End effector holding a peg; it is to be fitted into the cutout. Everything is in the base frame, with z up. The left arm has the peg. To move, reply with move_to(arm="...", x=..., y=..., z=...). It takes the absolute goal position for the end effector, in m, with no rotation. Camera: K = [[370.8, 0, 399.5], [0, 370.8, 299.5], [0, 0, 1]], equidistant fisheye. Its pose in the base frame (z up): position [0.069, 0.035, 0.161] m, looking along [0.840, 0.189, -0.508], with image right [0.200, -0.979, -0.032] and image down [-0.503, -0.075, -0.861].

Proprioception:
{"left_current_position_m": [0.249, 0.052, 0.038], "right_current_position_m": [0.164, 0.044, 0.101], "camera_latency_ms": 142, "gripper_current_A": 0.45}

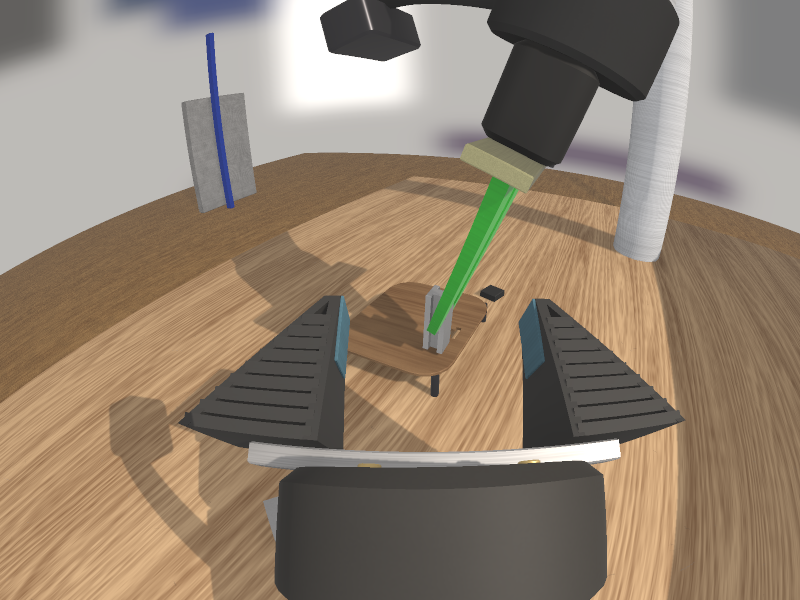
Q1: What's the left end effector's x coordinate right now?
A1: 0.249
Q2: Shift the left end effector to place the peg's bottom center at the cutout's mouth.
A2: move_to(arm="left", x=0.269, y=0.046, z=0.035)
